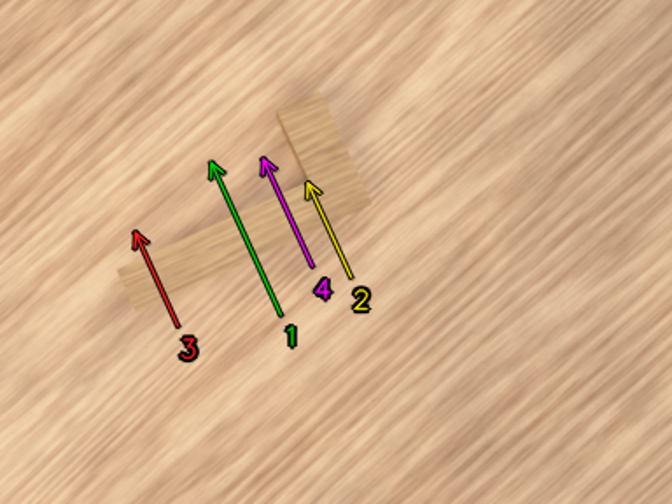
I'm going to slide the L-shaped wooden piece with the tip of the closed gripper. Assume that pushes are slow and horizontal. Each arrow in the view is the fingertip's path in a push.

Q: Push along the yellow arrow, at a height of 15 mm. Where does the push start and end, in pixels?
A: From (351, 277) to (307, 183)

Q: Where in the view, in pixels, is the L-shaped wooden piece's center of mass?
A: (260, 213)

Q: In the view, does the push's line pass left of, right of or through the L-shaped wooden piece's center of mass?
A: Right of it

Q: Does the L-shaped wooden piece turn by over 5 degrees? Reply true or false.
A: true
